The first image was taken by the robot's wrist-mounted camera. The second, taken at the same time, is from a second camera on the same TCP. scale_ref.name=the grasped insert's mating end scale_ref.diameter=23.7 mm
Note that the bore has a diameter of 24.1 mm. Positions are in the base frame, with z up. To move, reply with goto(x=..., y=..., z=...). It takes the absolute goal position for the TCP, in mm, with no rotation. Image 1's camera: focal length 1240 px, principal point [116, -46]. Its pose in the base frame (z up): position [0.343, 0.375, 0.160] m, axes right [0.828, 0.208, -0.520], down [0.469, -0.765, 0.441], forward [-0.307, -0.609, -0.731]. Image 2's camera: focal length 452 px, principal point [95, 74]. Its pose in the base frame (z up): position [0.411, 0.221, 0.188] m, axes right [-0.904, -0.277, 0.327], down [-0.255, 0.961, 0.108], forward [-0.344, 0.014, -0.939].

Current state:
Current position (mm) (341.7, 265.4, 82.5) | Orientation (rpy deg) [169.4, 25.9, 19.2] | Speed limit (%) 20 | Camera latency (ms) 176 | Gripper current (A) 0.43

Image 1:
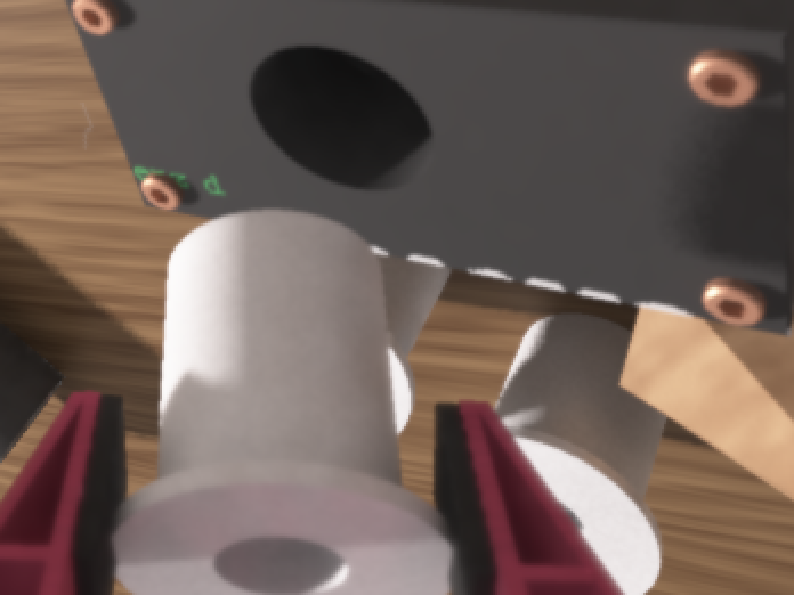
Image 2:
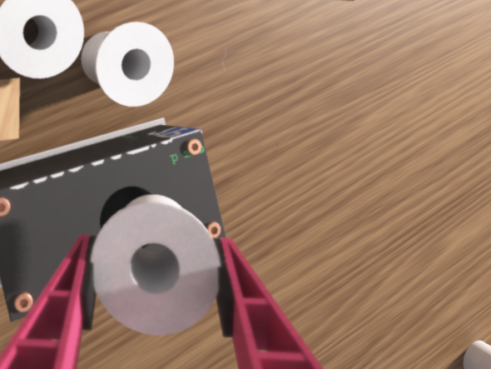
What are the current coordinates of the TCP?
(341.7, 265.4, 82.5)

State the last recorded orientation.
[169.4, 25.9, 19.2]

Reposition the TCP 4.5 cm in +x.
goto(x=386.7, y=265.4, z=82.5)
